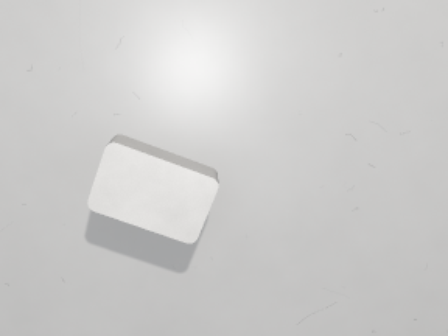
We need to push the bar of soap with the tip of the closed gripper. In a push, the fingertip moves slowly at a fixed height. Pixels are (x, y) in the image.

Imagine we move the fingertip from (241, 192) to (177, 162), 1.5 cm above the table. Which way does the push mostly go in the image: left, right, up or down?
left

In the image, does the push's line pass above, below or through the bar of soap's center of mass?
Above it

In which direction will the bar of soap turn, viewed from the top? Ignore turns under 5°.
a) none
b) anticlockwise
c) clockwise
b
